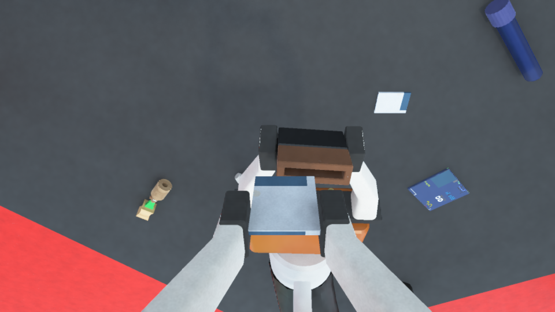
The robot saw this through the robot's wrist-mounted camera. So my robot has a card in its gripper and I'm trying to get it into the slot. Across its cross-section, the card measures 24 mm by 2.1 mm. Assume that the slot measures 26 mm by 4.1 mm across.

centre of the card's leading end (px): (284, 178)
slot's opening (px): (314, 173)
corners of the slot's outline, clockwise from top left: (284, 168), (344, 171), (343, 179), (284, 175)
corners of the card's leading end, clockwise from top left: (255, 175), (314, 175), (314, 180), (255, 180)
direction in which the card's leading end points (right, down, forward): [0.01, -0.53, 0.85]
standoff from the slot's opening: 7 mm
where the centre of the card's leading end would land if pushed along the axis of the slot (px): (284, 168)

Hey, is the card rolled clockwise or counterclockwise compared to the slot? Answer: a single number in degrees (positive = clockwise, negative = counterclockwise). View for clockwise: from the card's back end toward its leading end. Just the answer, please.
-5

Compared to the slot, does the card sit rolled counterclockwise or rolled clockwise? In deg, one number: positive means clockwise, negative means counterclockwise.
-5

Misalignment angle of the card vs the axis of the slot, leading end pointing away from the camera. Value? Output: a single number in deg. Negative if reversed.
1

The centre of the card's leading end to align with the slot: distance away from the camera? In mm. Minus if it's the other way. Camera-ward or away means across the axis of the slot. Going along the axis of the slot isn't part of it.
4

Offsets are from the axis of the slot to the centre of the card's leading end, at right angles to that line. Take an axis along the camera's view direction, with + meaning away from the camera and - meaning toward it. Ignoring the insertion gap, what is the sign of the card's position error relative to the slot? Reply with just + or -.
-

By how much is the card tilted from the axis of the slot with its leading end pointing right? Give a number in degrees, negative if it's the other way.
0

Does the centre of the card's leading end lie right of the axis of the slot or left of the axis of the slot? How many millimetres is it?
12 mm left
